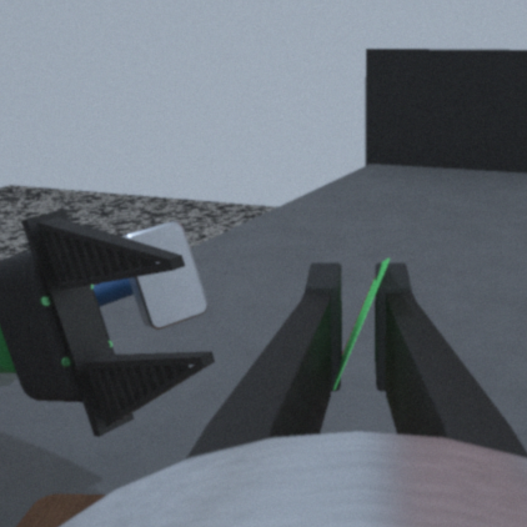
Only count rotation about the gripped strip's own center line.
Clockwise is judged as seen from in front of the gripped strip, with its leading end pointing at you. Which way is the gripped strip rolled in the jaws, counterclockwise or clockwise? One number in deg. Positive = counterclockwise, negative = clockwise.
23

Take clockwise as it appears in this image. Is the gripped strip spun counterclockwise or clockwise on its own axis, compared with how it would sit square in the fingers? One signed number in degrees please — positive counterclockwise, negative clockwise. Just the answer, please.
-23

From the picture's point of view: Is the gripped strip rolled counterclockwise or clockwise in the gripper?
clockwise
